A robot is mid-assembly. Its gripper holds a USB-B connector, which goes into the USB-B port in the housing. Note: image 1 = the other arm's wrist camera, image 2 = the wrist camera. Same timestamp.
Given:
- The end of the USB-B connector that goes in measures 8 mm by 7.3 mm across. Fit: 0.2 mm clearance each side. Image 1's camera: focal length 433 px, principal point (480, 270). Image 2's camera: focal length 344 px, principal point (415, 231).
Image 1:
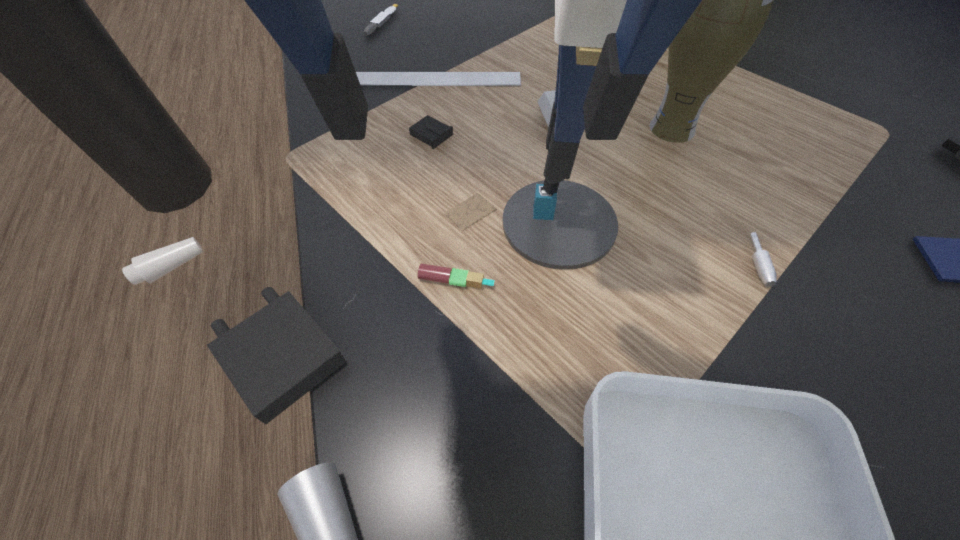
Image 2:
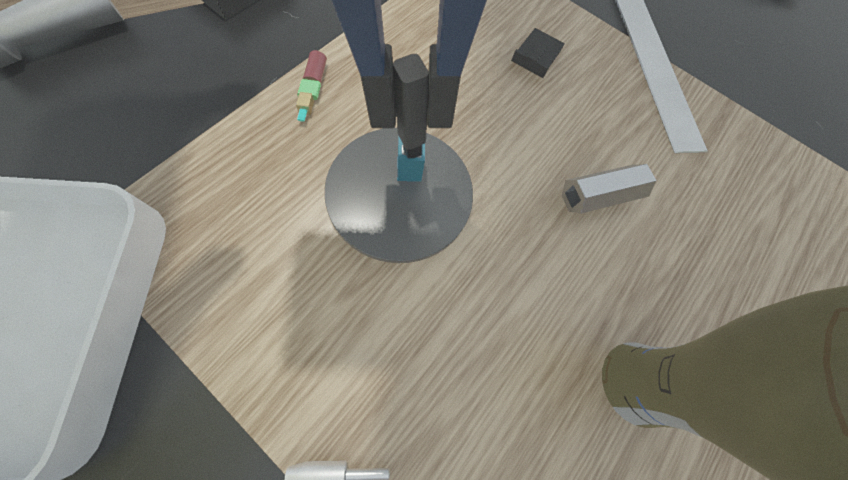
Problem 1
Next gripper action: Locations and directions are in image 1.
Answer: Swing the USB-B connector's top 2.6° left and 3.8° away from the camera, pivoting on its bottom. Twist it 24.6° clockwise, as seen from its top. Move the USB-B connector 2 mm left. Then guide it straight in.
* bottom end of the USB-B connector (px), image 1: (550, 190)
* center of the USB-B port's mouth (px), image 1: (546, 191)
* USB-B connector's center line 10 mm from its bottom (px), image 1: (553, 179)
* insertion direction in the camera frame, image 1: [0.01, 0.58, 0.81]
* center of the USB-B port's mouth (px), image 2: (411, 148)
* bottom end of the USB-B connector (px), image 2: (412, 151)
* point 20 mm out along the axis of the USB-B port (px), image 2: (414, 122)
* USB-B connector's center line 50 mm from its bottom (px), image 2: (410, 75)
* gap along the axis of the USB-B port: 1 mm
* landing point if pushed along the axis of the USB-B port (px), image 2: (411, 152)
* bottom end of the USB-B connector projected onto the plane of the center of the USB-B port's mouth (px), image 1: (550, 191)

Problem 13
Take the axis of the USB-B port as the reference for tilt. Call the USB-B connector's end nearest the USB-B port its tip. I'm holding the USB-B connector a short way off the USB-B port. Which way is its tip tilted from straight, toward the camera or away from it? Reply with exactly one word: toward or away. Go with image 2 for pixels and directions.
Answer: away

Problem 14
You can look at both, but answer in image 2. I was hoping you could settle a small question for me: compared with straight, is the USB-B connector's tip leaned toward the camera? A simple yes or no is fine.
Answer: No
